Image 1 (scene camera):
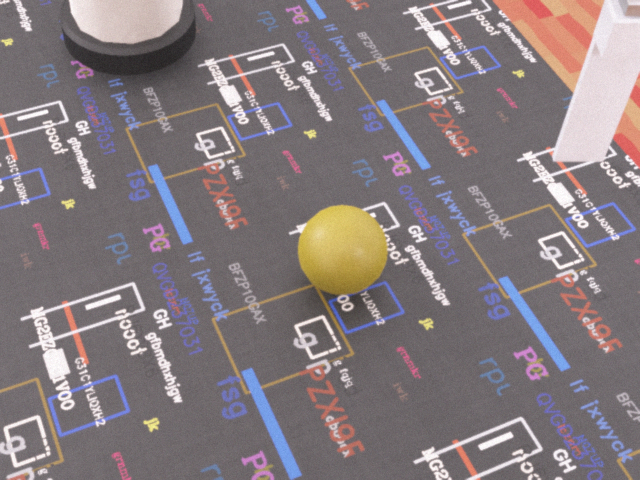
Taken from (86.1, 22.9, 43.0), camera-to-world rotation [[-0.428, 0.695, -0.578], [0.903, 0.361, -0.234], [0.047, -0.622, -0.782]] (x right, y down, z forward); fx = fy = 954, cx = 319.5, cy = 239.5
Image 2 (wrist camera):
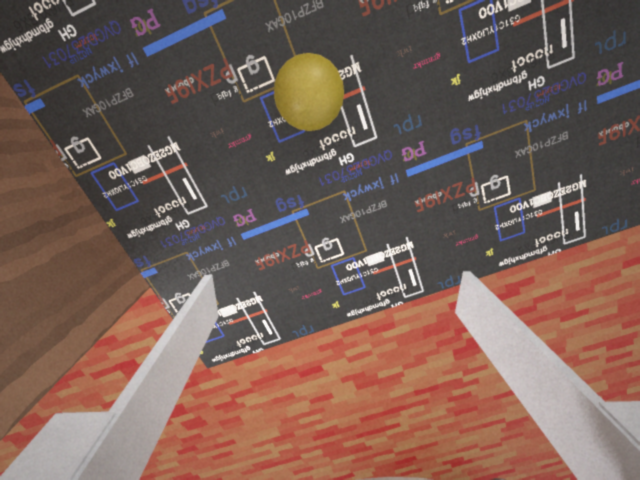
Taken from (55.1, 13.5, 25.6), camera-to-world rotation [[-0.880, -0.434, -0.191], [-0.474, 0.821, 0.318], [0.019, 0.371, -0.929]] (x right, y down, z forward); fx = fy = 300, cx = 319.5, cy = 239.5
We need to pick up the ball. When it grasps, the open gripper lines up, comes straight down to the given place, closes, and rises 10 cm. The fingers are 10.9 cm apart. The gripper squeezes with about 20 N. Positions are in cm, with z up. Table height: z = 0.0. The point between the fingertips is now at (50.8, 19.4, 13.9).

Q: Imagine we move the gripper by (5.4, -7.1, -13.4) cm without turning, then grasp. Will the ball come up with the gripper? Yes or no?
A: Yes

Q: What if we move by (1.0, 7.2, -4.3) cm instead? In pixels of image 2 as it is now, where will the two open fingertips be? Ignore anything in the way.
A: (180, 337) and (348, 334)

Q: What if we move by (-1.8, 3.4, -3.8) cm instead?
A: (242, 315) and (420, 312)

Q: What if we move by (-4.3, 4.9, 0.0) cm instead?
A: (259, 398) and (464, 394)
